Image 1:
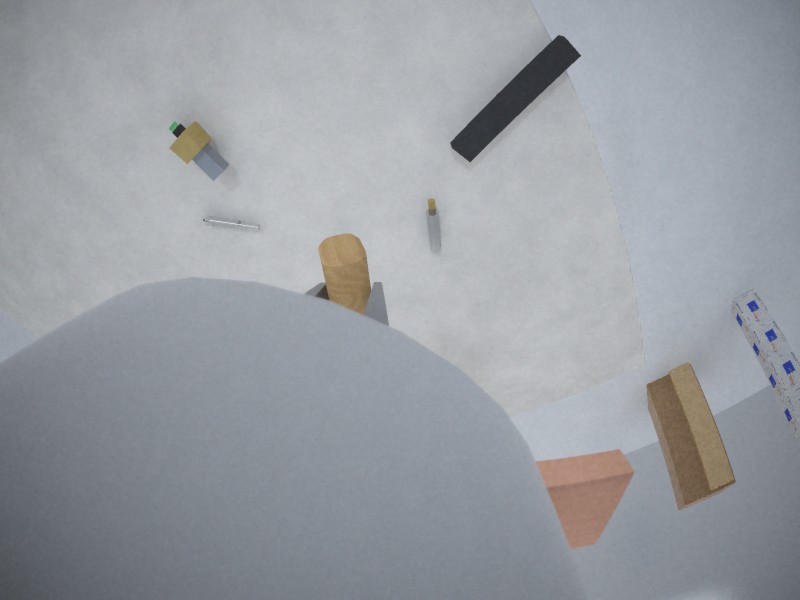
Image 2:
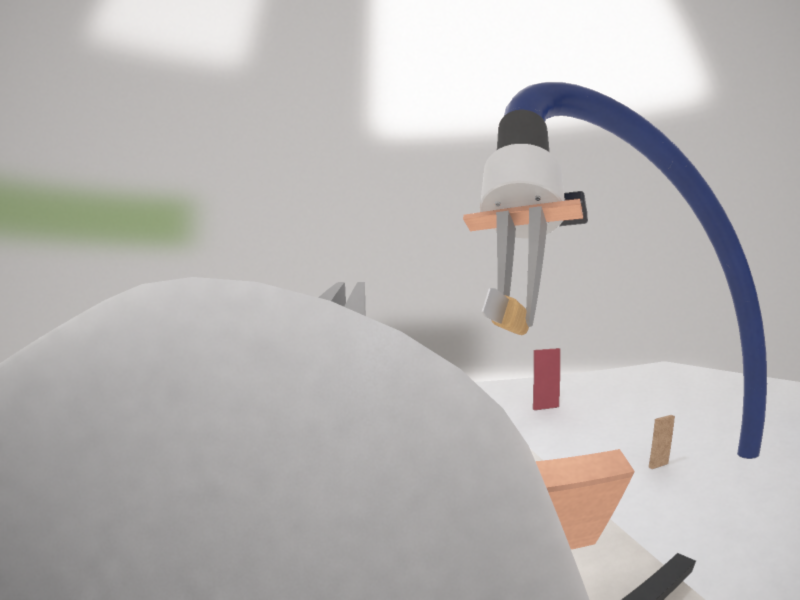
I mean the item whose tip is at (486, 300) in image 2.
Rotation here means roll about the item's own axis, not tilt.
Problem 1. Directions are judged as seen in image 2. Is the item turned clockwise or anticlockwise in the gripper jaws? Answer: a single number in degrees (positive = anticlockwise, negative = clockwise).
-18

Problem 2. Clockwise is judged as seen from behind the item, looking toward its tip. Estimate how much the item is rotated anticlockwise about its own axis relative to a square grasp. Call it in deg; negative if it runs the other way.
18

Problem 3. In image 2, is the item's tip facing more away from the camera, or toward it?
Toward

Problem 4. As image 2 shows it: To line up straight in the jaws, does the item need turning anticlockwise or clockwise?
Anticlockwise
